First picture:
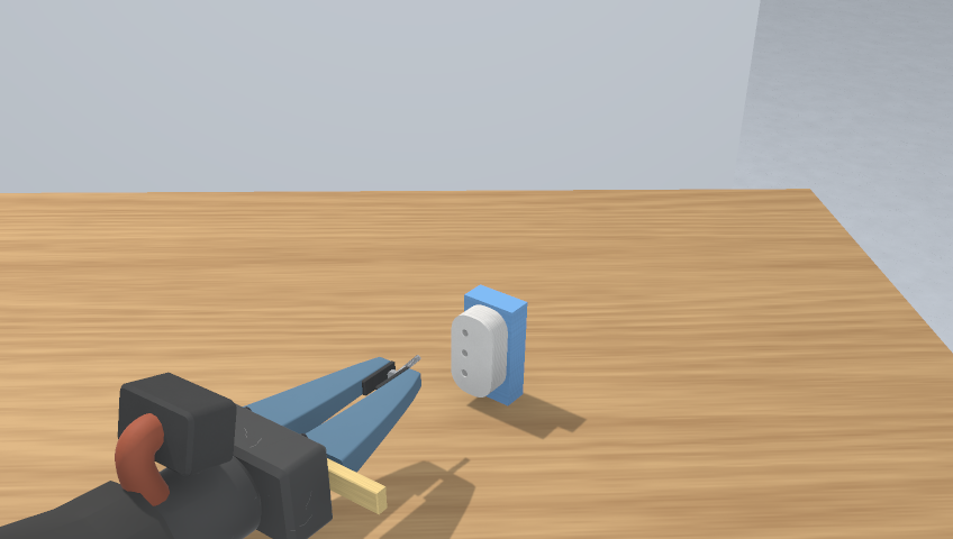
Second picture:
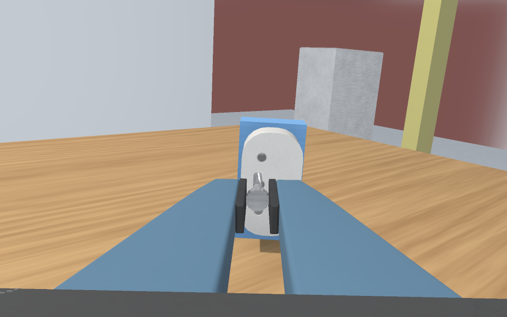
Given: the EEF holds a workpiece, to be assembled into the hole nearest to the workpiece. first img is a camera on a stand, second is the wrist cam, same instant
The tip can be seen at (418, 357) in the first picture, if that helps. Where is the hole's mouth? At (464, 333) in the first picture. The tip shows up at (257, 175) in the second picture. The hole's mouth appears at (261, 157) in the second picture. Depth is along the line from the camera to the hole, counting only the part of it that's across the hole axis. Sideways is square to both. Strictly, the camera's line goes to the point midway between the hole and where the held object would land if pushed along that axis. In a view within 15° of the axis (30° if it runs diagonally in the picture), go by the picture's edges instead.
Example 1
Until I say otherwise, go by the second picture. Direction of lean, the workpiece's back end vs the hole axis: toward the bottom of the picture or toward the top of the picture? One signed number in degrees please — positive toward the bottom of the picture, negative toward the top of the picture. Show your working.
Tip at (257, 175)
20 mm back along its center line: (257, 200)
If it were straight, that would be at (257, 195)
The difference has a component of 5.7 px toward the bottom of the picture
At about 3.19 px/mm, that's 5.7 / 3.19 = 1.8 mm
Its back end leans asin(1.8 / 20) = 5° that way, so its tip points toward the top of the picture
Answer: 5
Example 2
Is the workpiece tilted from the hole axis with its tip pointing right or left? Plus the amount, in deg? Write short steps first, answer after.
Tip at (257, 175)
20 mm back along its center line: (257, 200)
If it were straight, that would be at (257, 195)
The difference has a component of 0.1 px right
At about 3.38 px/mm, that's 0.1 / 3.38 = 0.0 mm
Its back end leans asin(0.0 / 20) = 0° that way
Answer: 0°
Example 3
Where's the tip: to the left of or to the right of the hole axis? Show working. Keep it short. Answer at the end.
Tip at (257, 175), hole at (261, 157)
Gap along the axis ≈ 35.7 mm
Pushed straight in, it lands at (258, 151)
Its miss has a component of 3.8 px left
Scale that way ≈ 2.3 px/mm
Offset = 3.8 / 2.3 = 1.7 mm
Answer: Left
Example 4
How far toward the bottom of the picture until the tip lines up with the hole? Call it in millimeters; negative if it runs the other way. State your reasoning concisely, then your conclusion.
Tip at (257, 175), hole at (261, 157)
Gap along the axis ≈ 35.7 mm
Pushed straight in, it lands at (258, 151)
Its miss has a component of 5.9 px toward the top of the picture
Scale that way ≈ 2.24 px/mm
Offset = 5.9 / 2.24 = 2.6 mm
Answer: 2.6
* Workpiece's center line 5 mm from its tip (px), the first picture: (412, 362)
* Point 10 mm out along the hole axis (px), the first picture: (452, 341)
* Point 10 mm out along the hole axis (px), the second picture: (261, 163)
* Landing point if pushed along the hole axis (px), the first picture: (462, 328)
